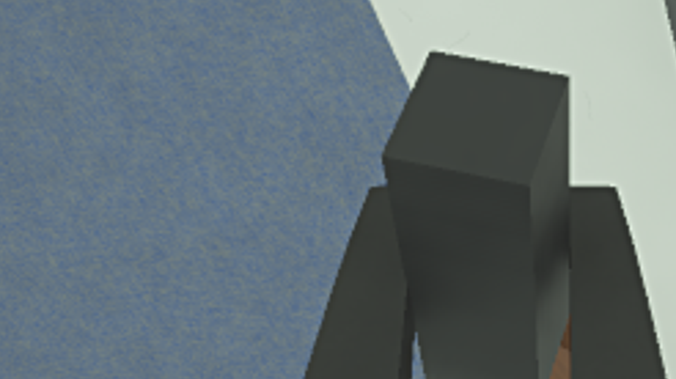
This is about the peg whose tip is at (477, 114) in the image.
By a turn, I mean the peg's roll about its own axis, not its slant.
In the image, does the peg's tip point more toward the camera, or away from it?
Toward

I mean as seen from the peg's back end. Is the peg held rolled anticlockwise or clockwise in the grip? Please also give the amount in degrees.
15° anticlockwise
